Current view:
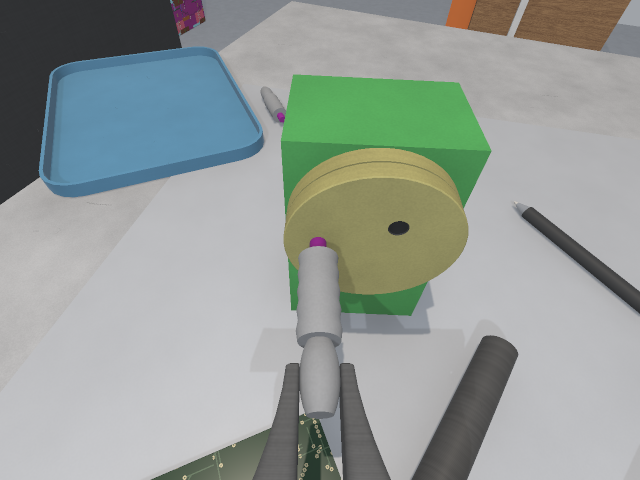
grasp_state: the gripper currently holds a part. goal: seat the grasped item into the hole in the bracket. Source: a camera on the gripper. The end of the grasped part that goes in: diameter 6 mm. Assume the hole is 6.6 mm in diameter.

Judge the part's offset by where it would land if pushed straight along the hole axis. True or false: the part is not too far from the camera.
False
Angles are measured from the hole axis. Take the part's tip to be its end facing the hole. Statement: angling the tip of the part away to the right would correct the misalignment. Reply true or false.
true
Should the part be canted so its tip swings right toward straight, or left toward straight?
Right
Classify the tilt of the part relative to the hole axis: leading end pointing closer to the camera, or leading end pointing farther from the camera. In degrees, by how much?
0°
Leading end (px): (318,242)
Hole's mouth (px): (398,228)
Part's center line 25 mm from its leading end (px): (318,303)
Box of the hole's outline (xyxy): [388, 221, 408, 234]
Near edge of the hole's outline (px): (399,221)
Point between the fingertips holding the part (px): (319,368)
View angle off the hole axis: 49°
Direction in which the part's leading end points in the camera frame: [-0.01, -0.76, 0.65]
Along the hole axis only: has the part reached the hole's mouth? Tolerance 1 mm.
Yes
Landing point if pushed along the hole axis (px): (318,241)
